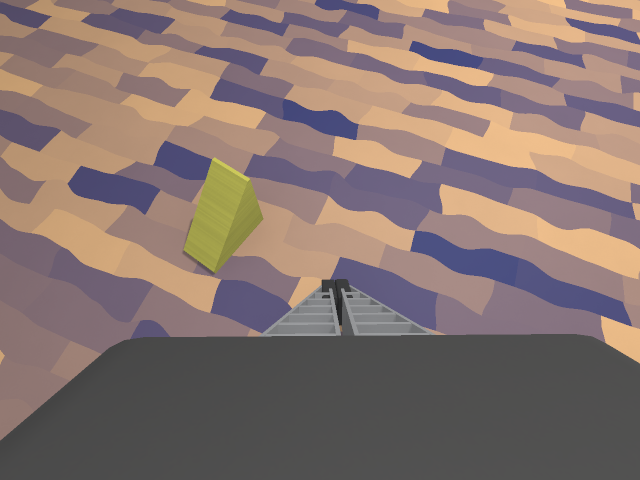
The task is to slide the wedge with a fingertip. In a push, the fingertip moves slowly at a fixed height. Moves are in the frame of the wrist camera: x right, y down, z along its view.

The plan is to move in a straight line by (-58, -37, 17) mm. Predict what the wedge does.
It slides along with almost no turn.

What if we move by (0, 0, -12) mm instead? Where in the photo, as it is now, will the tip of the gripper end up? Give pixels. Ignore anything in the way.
(335, 295)
